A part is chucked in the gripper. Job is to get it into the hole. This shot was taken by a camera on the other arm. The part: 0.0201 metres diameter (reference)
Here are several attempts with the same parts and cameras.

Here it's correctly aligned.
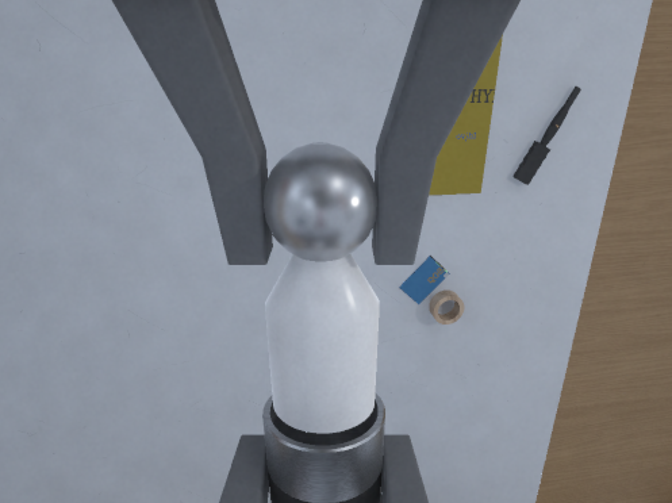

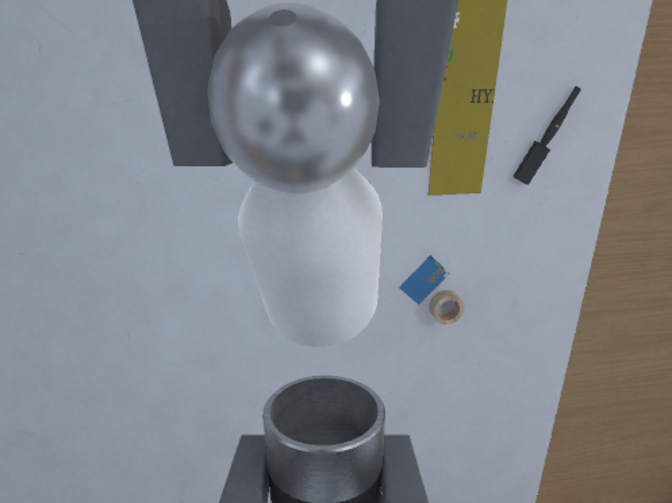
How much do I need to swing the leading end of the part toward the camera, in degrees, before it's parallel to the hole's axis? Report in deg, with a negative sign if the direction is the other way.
33
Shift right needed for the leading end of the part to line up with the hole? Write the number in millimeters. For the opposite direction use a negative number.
0
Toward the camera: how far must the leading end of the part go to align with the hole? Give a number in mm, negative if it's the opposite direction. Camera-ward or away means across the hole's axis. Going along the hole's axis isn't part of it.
2

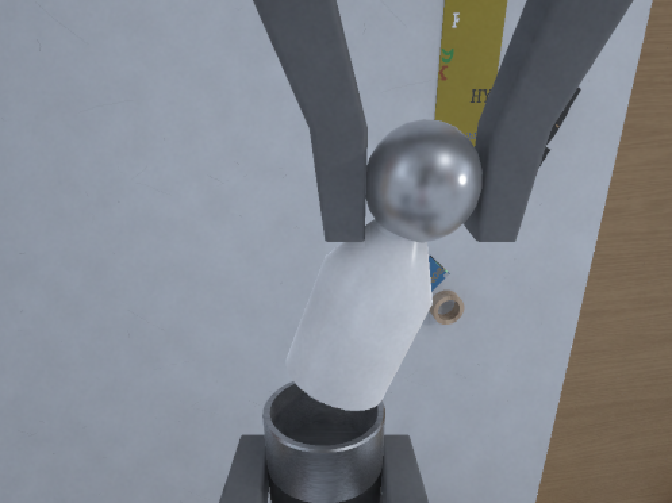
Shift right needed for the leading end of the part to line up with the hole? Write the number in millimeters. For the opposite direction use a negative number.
-2
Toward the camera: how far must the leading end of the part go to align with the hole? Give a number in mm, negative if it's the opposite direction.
0

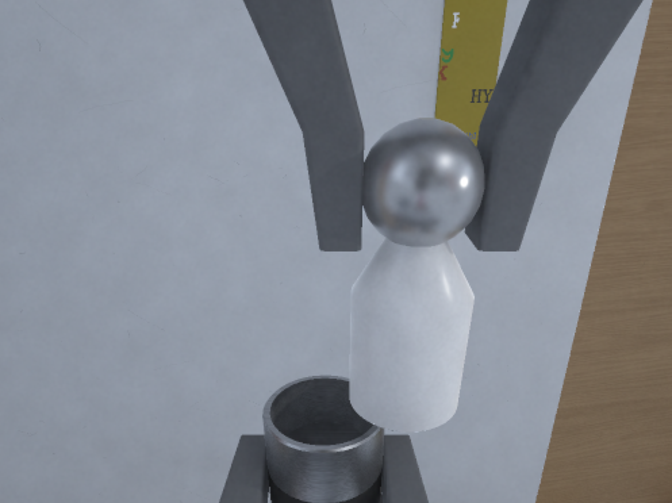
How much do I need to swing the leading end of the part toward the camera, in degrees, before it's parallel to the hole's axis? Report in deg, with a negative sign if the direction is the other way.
0
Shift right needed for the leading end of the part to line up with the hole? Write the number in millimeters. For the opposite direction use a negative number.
-15
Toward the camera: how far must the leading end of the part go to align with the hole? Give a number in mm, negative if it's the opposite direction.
-3

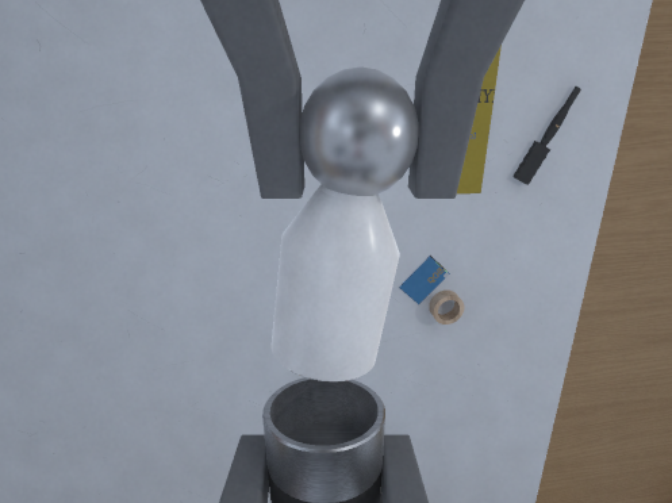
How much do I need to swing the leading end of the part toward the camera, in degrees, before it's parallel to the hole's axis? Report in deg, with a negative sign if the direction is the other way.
0
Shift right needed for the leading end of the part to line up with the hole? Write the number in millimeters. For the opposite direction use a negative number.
0
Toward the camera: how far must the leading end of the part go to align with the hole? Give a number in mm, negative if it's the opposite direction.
2

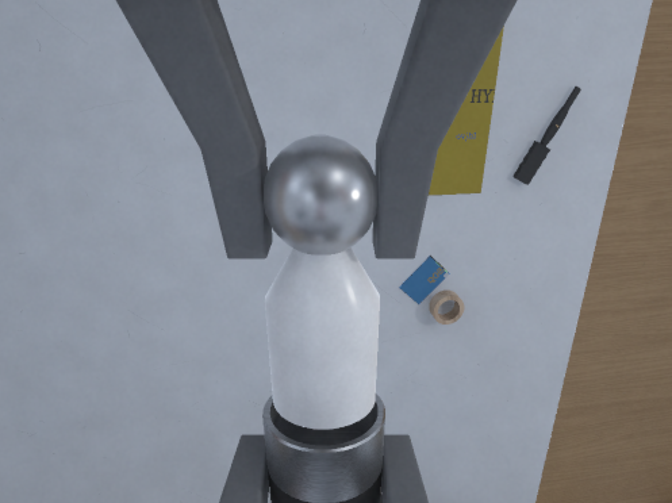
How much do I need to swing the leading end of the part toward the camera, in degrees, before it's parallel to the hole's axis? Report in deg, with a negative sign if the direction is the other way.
0
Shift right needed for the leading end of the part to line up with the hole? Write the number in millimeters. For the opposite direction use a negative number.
0
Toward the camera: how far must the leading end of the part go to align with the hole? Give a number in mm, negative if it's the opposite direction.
0

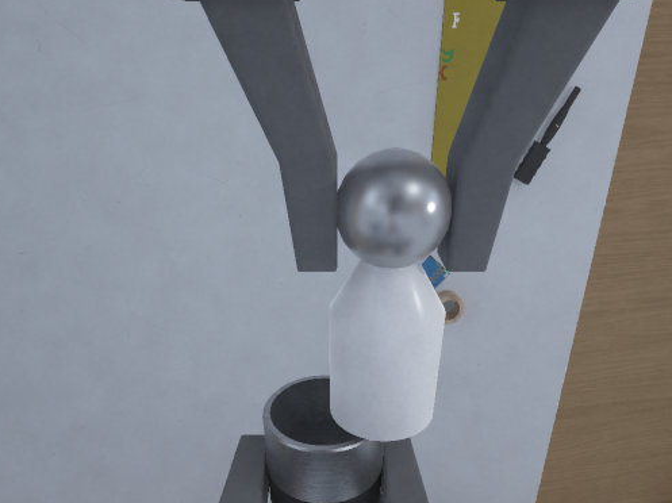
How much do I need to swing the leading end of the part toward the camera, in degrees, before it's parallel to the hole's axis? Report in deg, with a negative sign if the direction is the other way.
0
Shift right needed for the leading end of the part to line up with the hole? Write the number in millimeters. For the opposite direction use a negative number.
-11
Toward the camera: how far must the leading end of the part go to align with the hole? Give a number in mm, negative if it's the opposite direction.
-1

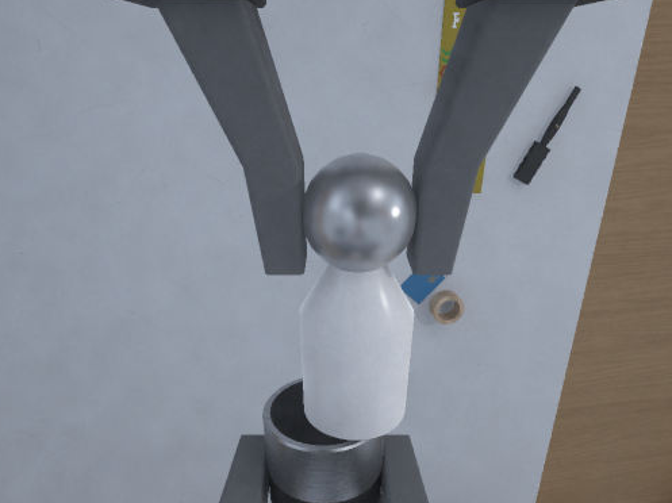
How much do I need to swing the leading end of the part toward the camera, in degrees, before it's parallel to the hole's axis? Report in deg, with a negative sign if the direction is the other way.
2
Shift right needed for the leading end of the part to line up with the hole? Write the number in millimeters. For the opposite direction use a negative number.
-6
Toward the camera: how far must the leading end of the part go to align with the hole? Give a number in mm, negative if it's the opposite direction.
0
